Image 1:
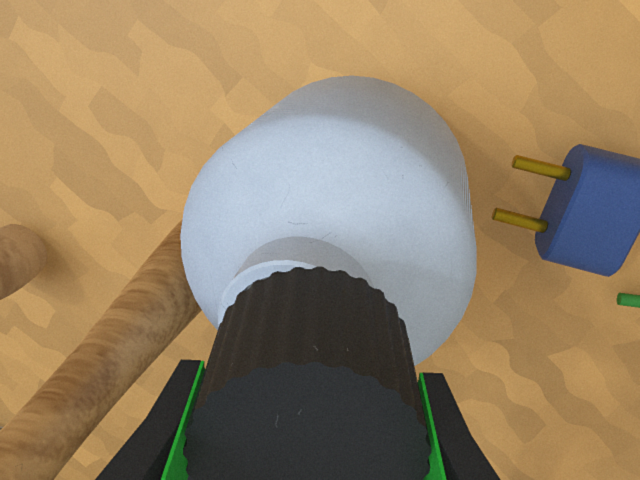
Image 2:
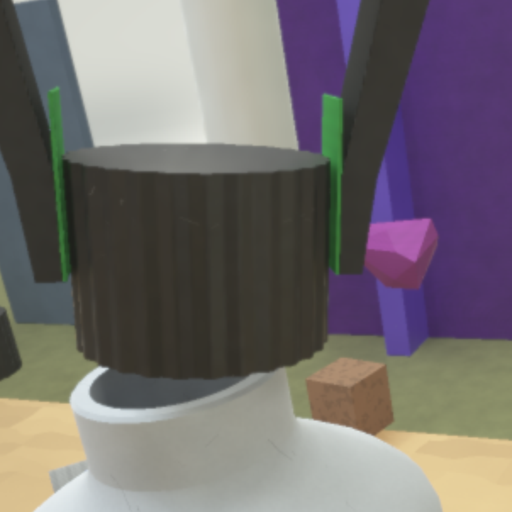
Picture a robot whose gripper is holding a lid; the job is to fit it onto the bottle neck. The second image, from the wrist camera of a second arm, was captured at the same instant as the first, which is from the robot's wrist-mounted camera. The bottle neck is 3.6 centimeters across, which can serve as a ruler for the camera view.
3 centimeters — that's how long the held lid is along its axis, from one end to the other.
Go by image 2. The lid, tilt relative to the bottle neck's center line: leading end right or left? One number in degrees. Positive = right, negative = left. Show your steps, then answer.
Leading end at (205, 337)
30 mm back along its center line: (199, 156)
If it were straight, that would be at (165, 159)
The difference has a component of 33.8 px right
At about 6.44 px/mm, that's 33.8 / 6.44 = 5.2 mm
Its tail end leans asin(5.2 / 30) = 10° that way, so its leading end points left
Answer: -10
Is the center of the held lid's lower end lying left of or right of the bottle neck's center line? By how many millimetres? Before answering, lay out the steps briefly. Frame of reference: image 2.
Leading end at (205, 337), bottle neck at (177, 371)
Gap along the axis ≈ 5.0 mm
Pushed straight on, it lands at (211, 364)
Its miss has a component of 34.5 px right
Scale that way ≈ 5.98 px/mm
Offset = 34.5 / 5.98 = 5.8 mm
Answer: 5.8 mm right
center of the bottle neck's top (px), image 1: (292, 332)
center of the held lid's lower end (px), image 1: (312, 350)
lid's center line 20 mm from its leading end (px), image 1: (309, 417)
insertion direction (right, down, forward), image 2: [0.13, 0.92, 0.36]
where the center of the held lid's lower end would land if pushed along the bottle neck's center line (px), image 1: (317, 337)
